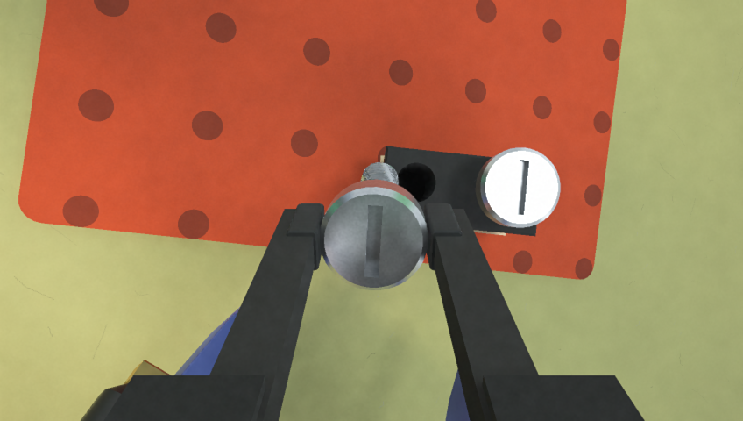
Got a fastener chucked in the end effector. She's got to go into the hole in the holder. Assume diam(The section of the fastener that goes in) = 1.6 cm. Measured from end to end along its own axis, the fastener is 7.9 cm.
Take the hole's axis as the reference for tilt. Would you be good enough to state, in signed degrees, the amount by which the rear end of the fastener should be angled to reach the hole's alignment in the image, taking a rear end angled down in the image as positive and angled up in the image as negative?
-16°
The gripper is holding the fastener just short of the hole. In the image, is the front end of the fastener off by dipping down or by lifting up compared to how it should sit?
up
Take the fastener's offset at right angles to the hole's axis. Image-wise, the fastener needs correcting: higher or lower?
Lower
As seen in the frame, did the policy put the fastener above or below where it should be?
Above
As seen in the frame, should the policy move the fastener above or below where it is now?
Below
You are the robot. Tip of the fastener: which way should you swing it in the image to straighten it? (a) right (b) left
b
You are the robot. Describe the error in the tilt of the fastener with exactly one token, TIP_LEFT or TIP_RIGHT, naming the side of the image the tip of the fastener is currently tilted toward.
TIP_RIGHT
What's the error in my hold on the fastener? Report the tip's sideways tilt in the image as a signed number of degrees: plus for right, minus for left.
2°
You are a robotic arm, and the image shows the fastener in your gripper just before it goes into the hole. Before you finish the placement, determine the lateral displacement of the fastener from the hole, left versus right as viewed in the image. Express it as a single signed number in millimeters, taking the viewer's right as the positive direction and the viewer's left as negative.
-16.0 mm
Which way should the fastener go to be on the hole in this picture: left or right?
right
